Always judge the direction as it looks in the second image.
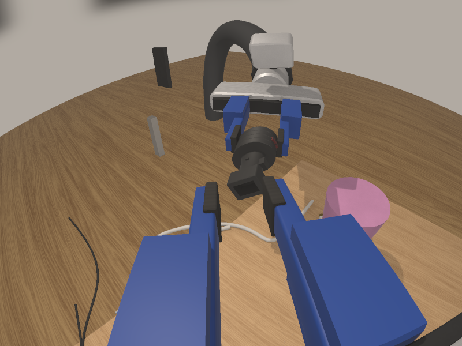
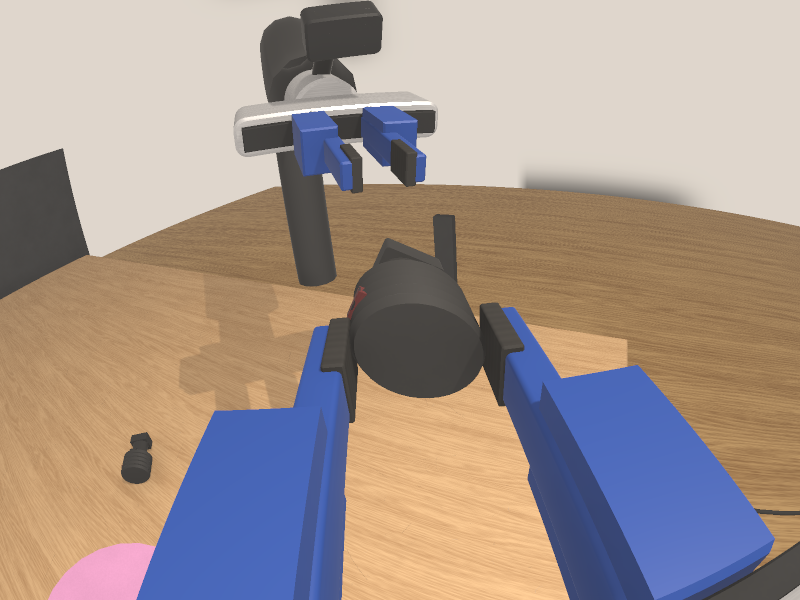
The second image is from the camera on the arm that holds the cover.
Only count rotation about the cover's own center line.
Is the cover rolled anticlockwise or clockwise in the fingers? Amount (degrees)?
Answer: clockwise, 29 degrees
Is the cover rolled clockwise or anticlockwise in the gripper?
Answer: clockwise
